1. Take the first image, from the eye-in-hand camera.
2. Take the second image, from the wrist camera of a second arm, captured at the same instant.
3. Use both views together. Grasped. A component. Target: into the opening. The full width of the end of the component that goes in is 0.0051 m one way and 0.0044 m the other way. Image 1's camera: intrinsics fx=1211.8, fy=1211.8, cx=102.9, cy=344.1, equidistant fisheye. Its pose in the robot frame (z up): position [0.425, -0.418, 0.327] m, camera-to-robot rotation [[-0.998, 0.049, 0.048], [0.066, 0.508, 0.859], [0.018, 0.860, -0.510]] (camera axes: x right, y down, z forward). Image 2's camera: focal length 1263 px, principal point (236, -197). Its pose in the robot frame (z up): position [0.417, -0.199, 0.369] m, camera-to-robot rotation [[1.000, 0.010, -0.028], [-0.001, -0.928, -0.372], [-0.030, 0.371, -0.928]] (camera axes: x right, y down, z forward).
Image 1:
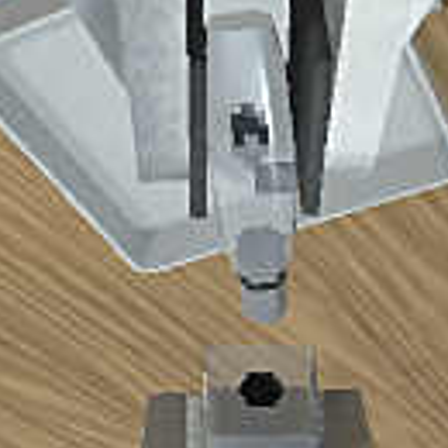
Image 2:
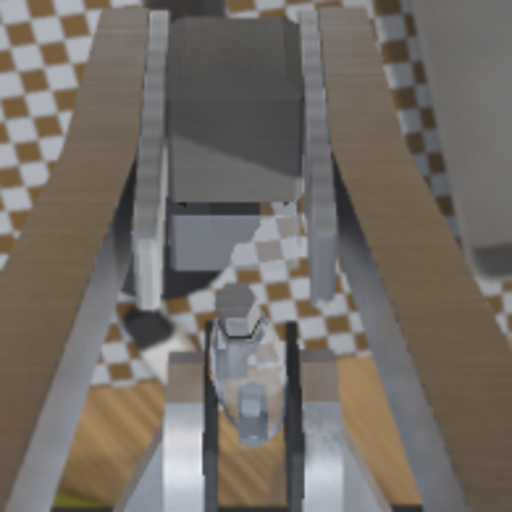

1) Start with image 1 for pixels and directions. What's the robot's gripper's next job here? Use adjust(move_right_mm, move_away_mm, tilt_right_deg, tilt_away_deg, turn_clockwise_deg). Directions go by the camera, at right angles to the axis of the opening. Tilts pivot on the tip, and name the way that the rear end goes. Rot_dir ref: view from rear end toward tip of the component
adjust(0.2, -1.7, 7, -16, 0)
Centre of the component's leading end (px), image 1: (265, 310)
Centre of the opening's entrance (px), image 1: (261, 389)
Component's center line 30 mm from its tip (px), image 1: (243, 62)
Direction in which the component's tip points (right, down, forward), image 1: [0.14, 0.78, 0.61]
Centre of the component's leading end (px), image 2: (235, 299)
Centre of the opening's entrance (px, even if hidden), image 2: (235, 224)
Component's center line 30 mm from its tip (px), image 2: (256, 406)
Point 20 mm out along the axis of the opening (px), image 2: (235, 354)
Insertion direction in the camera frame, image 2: [0.00, -0.90, -0.45]
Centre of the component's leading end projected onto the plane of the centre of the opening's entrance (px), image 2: (235, 212)
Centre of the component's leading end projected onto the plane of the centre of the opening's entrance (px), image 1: (260, 377)

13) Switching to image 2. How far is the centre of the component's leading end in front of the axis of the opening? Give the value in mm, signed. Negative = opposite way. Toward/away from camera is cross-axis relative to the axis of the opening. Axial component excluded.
-1.7

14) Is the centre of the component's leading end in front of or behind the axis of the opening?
Behind

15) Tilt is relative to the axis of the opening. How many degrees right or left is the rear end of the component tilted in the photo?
5° right.

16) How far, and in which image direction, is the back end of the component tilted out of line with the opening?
5° to the right
